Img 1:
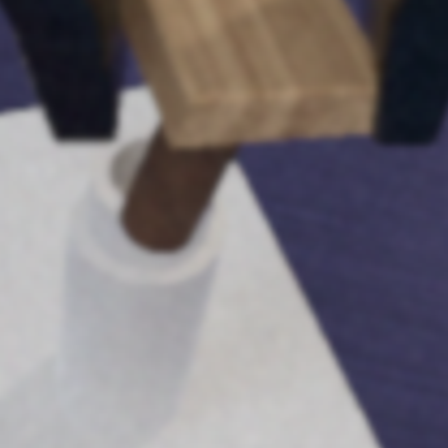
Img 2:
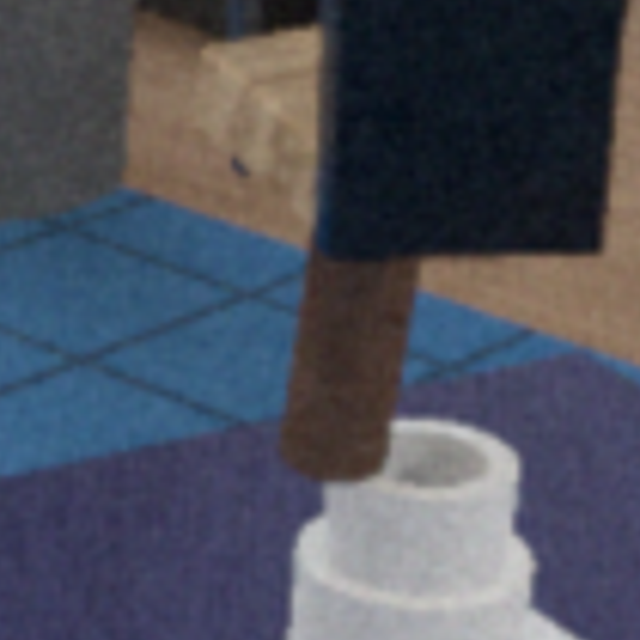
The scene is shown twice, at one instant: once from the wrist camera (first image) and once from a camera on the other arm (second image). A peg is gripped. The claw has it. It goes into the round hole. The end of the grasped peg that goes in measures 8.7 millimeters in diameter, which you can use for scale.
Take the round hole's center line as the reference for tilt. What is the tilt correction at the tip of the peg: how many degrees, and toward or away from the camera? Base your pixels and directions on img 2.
10° toward the camera
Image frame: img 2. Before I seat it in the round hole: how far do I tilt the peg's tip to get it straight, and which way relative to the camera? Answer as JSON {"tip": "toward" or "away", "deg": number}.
{"tip": "toward", "deg": 10}
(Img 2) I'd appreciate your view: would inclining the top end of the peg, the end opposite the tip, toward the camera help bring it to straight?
No
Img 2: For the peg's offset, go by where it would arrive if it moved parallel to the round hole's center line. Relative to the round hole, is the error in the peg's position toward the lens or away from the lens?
Toward the lens
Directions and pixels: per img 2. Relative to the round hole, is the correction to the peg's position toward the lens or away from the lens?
Away from the lens
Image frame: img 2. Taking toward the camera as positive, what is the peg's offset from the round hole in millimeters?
2.5 mm
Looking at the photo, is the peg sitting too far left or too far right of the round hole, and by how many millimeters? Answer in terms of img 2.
Too far left, 7.2 mm
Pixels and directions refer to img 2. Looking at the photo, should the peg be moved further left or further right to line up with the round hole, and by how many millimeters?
Further right, 7.2 mm
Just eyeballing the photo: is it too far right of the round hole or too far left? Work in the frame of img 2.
It's too far left.
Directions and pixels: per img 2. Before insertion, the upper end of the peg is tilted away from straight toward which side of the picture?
Right
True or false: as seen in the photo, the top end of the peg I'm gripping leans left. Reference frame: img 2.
False
